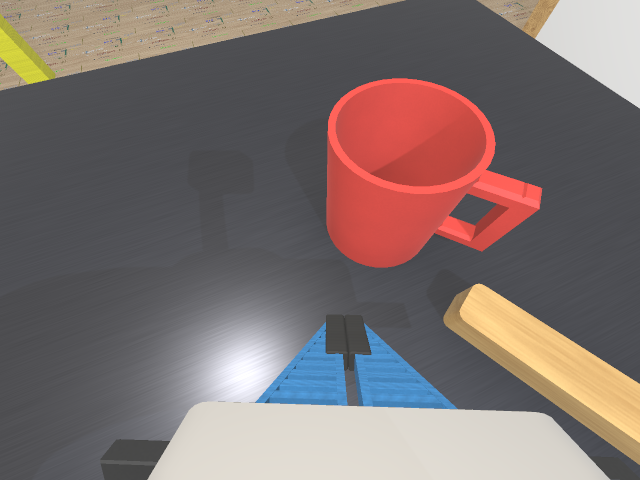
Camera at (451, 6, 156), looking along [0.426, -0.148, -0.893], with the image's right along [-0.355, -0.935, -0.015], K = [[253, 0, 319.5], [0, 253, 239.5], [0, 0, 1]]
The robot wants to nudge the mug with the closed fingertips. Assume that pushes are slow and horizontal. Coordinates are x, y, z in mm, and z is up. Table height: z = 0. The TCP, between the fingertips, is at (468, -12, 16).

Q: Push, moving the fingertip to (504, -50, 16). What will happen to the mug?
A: It slides along with almost no turn.
